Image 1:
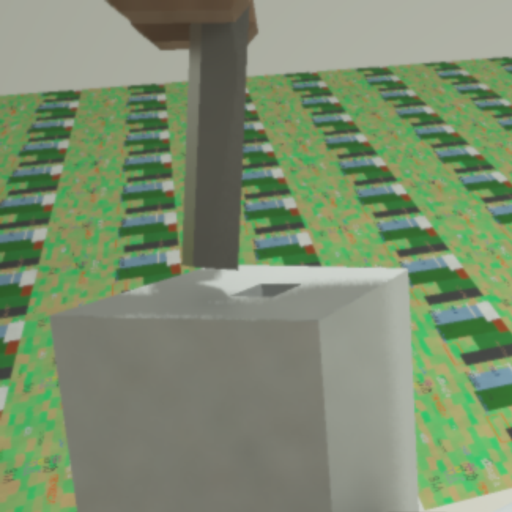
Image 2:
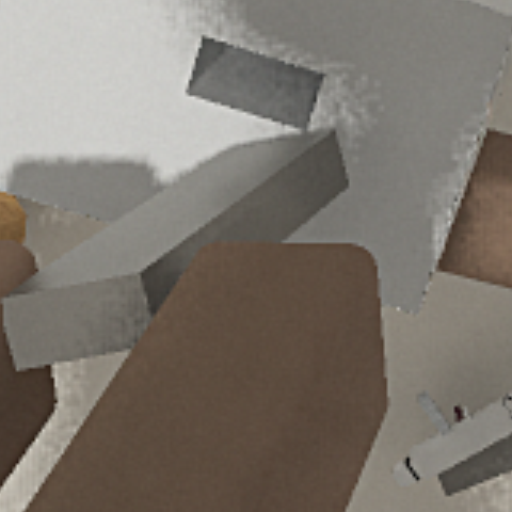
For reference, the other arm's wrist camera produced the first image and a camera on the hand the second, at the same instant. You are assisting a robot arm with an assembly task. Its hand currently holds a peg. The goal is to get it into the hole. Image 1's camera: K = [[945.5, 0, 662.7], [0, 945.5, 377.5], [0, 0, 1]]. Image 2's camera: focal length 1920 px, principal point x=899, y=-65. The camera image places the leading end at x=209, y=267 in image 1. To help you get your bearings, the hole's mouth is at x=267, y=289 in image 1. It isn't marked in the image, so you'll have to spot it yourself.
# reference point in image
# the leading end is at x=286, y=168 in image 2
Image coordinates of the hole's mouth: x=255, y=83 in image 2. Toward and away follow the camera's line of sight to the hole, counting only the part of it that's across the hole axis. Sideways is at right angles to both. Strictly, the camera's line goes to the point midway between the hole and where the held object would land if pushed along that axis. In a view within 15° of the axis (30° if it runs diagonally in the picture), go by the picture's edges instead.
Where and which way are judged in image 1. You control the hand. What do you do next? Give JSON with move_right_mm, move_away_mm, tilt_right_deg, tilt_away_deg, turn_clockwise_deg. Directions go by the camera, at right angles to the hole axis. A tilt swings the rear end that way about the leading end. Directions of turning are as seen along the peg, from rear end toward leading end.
{"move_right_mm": 6.1, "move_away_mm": 2.4, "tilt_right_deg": -7, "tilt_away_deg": -7, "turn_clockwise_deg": 32}
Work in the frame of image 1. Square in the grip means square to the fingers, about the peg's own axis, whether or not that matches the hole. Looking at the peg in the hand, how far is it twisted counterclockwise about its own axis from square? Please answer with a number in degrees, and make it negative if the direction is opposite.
12.6
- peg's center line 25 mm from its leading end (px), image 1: x=217, y=49
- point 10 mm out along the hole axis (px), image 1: x=260, y=207
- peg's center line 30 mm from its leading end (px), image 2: x=112, y=296
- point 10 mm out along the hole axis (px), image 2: x=221, y=129
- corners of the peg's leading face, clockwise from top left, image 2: x=223, y=150, x=335, y=129, x=349, y=185, x=237, y=207
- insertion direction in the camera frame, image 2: [-0.07, -0.27, 0.96]
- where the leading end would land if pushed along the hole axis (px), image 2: x=295, y=152
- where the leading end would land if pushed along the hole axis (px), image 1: x=211, y=295
